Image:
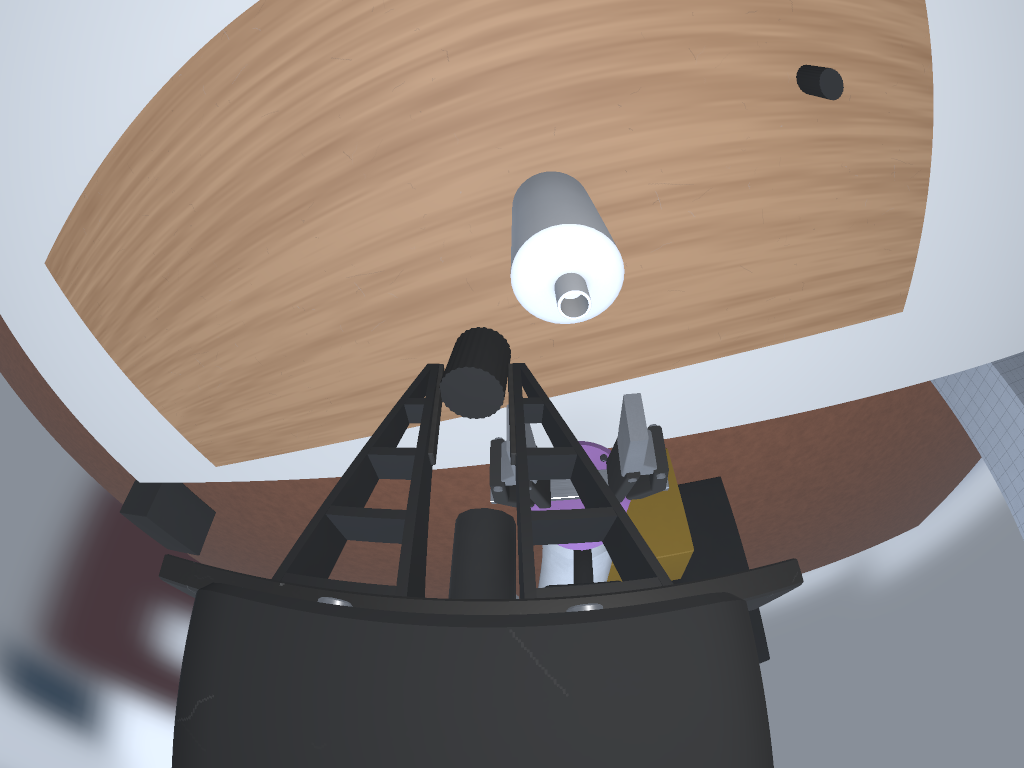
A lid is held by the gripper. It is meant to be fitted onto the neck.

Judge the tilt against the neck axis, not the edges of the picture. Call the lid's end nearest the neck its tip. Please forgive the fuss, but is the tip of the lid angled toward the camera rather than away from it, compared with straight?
No

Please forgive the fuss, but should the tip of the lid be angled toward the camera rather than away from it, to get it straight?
Yes

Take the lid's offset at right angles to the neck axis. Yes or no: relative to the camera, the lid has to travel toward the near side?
Yes

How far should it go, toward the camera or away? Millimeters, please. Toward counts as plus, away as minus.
+7.0 mm

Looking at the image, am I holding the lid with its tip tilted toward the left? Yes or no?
No

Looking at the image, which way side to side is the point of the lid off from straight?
Right

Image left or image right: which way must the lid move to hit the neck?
Image right

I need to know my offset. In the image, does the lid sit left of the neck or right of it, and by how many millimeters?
Left of it, 27.7 mm

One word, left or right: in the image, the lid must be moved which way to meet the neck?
right
